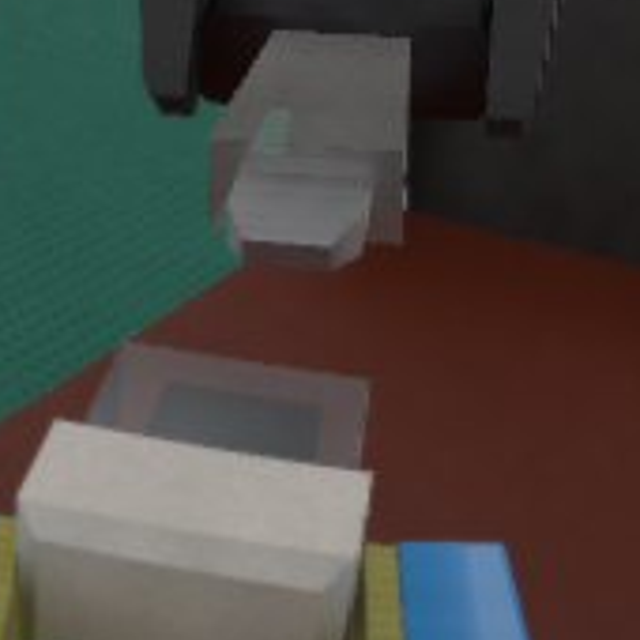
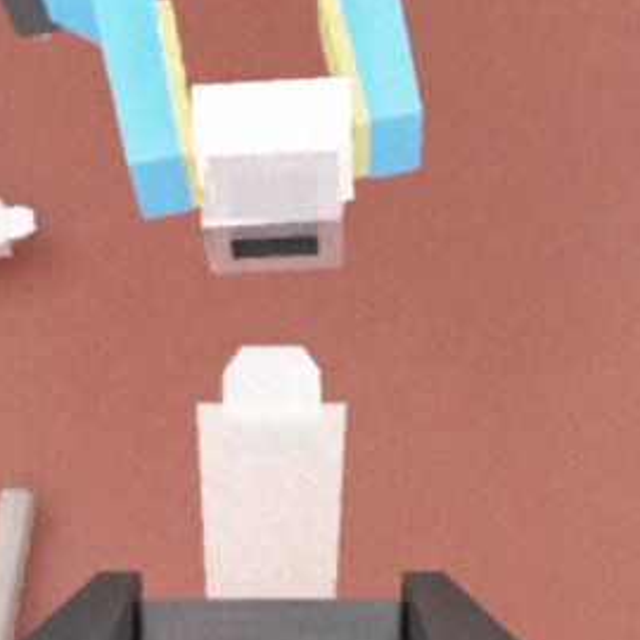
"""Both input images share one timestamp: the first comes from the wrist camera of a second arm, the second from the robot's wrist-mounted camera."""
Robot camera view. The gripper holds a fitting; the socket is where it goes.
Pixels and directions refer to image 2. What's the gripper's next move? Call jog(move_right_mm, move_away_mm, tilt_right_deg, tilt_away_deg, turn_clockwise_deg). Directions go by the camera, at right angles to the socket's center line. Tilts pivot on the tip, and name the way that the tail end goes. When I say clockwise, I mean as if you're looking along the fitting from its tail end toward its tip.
jog(0.3, 3.3, 0, 2, -4)
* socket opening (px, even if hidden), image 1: (241, 415)
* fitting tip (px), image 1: (286, 255)
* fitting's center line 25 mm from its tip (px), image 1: (327, 118)
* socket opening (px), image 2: (274, 247)
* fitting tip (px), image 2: (272, 353)
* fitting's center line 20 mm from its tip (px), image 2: (271, 492)
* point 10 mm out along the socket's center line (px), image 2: (274, 309)
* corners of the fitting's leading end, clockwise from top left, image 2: (242, 347), (302, 347), (301, 359), (242, 359)
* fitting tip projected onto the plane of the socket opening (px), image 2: (272, 231)
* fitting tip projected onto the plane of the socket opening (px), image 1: (245, 380)
